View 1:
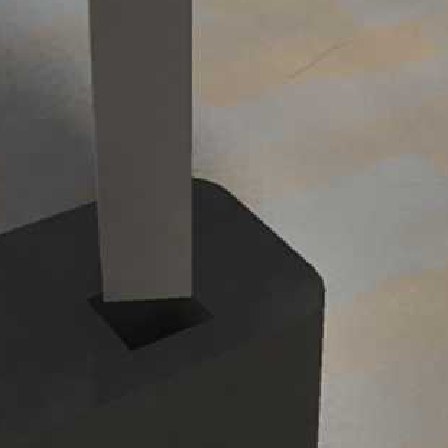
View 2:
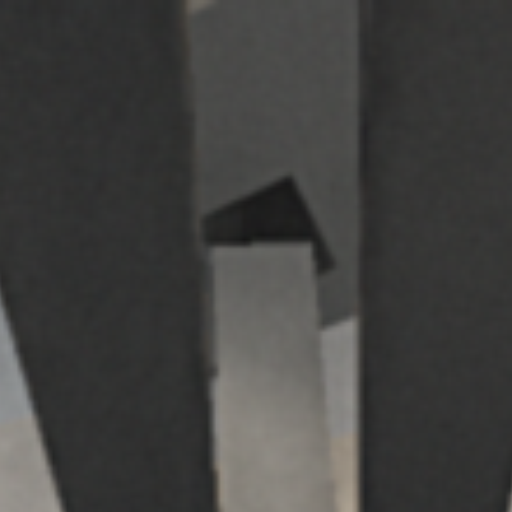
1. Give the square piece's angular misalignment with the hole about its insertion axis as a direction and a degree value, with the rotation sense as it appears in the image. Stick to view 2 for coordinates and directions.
clockwise 25 deg
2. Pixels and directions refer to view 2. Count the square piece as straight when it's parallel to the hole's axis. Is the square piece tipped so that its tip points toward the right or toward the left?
Its tip points toward the left.
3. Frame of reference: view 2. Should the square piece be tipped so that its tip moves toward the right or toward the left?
Its tip should move toward the right.
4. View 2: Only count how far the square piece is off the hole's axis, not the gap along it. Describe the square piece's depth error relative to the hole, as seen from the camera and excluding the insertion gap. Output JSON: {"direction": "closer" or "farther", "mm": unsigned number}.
{"direction": "farther", "mm": 1}
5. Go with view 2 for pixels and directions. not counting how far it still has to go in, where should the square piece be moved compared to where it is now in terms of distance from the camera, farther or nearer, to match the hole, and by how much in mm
nearer, 1 mm
